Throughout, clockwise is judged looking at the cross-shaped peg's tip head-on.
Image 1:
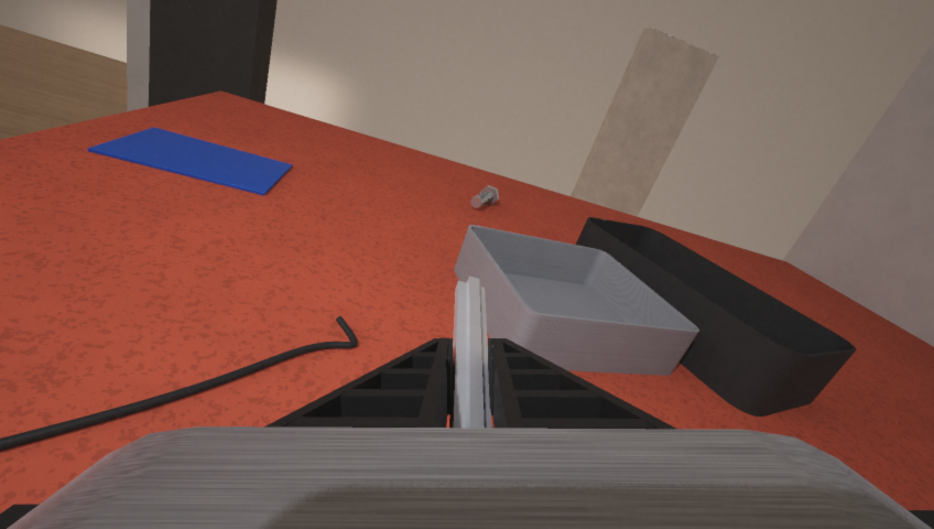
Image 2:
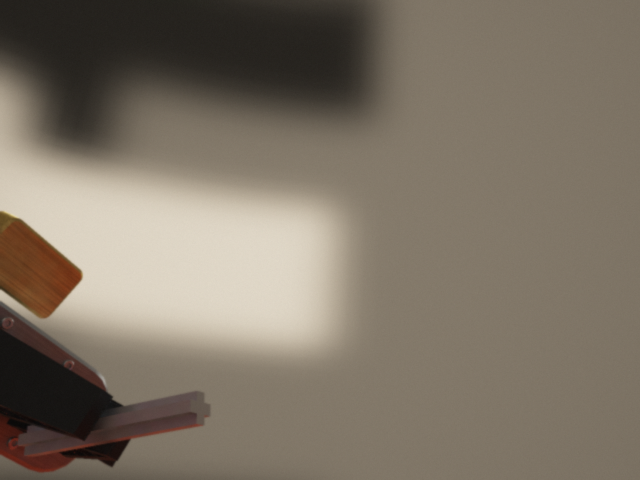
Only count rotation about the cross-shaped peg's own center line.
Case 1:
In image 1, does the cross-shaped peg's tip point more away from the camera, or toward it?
Away
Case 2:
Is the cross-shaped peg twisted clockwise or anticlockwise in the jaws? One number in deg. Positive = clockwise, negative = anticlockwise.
-18
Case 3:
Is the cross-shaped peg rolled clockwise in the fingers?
No
